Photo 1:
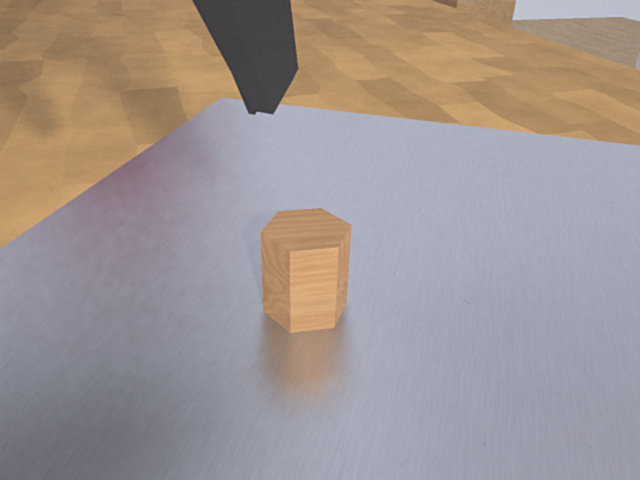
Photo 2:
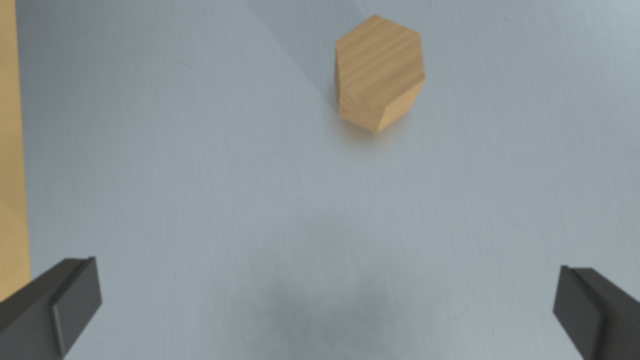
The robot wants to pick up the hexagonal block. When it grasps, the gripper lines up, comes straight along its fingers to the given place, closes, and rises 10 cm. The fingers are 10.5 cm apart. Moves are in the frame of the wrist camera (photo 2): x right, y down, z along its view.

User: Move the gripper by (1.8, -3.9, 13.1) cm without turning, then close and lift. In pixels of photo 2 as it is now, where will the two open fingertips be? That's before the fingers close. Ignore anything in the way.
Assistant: (250, 146) and (474, 149)

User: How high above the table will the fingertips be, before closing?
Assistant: 0.7 cm

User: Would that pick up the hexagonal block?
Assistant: No.

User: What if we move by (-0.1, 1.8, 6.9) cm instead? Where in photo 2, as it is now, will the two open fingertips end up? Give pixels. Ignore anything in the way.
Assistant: (174, 294) and (469, 300)
